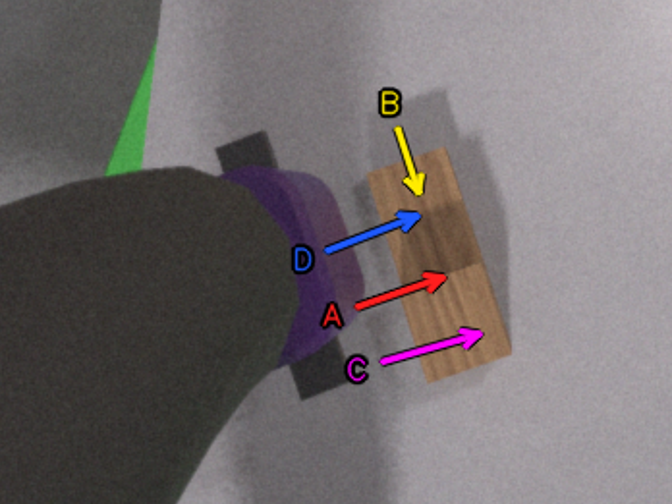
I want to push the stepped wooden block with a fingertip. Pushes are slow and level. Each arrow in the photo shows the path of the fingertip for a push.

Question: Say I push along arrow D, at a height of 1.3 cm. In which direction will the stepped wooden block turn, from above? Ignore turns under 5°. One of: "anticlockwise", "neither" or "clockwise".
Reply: clockwise
